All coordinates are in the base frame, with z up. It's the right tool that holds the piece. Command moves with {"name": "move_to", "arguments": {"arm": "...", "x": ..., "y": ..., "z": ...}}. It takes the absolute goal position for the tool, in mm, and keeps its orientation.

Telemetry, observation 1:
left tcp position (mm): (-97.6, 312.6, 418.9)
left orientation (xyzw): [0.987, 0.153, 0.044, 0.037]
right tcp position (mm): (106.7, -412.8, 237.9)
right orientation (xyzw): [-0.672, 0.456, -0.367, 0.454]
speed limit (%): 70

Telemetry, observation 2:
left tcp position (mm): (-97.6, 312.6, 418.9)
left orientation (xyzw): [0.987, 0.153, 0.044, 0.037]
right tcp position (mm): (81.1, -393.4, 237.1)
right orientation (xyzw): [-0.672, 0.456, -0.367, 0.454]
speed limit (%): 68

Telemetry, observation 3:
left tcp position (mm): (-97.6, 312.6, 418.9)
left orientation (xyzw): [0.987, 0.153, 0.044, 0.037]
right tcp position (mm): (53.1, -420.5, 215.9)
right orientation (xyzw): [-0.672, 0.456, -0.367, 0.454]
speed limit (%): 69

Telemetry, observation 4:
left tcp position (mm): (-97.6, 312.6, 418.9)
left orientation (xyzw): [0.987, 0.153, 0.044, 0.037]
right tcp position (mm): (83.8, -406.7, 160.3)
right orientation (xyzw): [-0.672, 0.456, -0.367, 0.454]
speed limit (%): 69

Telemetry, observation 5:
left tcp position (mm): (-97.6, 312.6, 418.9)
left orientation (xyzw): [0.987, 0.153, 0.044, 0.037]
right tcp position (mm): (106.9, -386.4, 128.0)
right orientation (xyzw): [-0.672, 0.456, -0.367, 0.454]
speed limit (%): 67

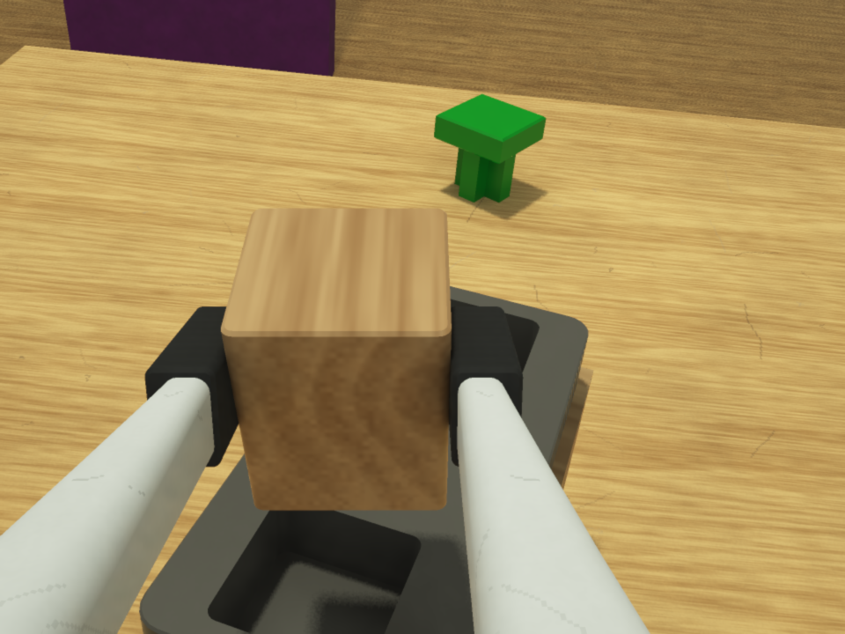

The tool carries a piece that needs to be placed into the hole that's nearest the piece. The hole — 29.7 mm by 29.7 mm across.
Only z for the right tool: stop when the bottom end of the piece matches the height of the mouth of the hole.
{"name": "move_to", "arguments": {"arm": "right", "x": 106.9, "y": -386.4, "z": 95.7}}

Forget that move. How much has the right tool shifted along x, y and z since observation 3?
(53.8, 34.1, -87.9)

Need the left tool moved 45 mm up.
{"name": "move_to", "arguments": {"arm": "left", "x": -97.6, "y": 312.6, "z": 463.9}}
